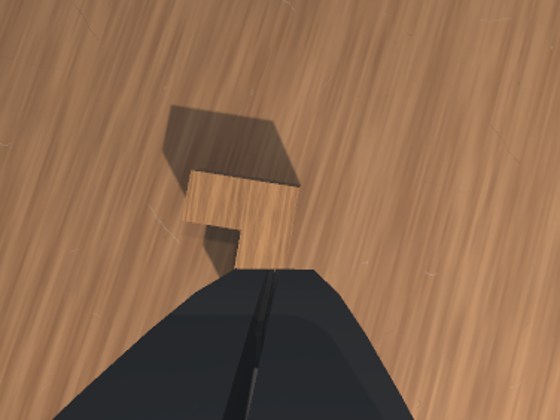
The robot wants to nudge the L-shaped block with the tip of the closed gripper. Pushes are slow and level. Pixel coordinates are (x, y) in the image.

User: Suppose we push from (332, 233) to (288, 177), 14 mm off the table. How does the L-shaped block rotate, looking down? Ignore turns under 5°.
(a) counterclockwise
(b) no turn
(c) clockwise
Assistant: a
